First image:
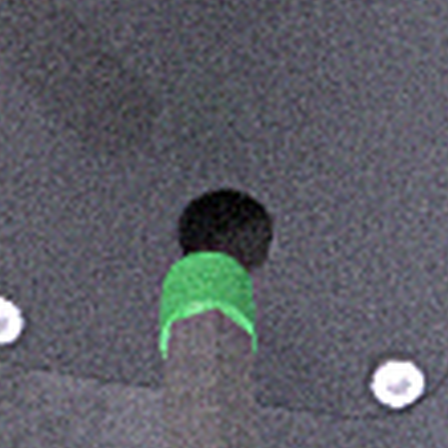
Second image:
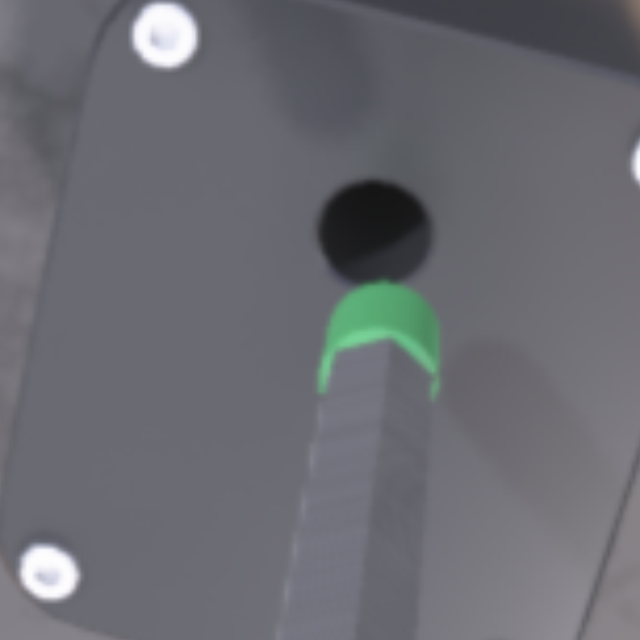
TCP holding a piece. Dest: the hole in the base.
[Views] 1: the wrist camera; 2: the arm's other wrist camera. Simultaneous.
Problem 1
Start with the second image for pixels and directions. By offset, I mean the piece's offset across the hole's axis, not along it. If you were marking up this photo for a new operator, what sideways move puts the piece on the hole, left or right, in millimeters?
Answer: Left, 1.7 mm
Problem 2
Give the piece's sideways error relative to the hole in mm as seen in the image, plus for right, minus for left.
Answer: +1.7 mm
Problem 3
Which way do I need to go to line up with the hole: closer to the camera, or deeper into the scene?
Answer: Closer to the camera.
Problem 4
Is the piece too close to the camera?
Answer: No.
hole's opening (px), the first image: (225, 236)
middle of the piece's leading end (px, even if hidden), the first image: (207, 288)
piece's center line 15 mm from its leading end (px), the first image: (208, 377)
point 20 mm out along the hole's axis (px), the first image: (226, 346)
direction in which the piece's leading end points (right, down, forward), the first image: [0.00, -0.65, 0.76]
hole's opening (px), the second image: (374, 236)
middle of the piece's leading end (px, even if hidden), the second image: (385, 329)
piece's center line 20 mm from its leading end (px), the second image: (369, 451)
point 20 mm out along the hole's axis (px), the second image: (359, 334)
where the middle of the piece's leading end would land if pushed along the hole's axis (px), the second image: (393, 263)
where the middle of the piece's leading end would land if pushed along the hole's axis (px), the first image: (207, 215)
